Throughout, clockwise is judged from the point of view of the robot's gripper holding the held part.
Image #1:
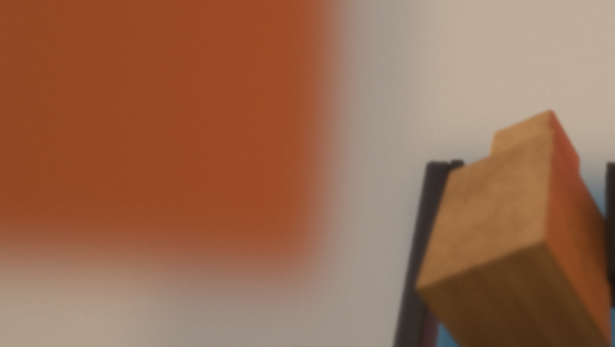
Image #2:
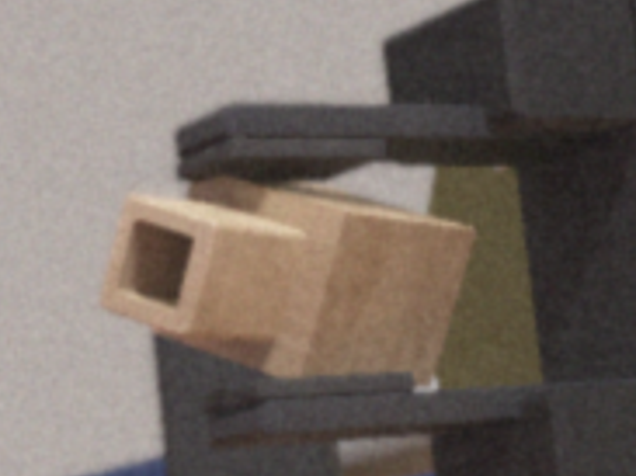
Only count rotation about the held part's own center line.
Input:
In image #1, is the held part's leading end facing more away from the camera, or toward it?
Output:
Away
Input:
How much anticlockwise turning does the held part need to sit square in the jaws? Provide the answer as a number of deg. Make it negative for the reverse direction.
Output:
-26.3
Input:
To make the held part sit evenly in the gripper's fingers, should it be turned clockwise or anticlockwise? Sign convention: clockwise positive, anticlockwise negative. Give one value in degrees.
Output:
+26.3
